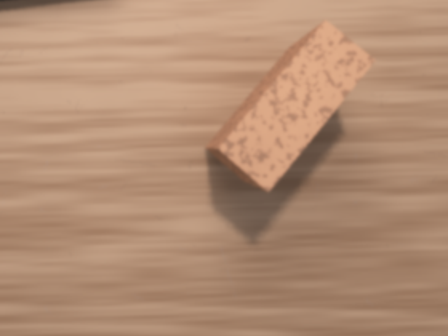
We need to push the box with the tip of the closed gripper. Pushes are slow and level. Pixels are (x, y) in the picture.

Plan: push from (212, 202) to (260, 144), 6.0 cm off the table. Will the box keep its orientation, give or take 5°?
Yes.
